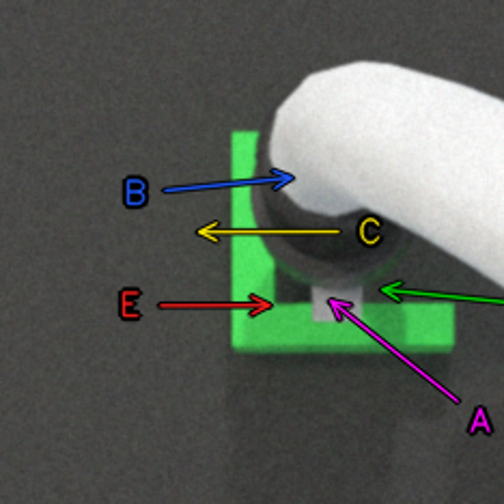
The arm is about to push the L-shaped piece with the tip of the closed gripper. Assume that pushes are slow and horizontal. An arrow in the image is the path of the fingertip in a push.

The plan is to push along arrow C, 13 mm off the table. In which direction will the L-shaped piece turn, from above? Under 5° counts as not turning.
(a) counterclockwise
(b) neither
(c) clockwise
a
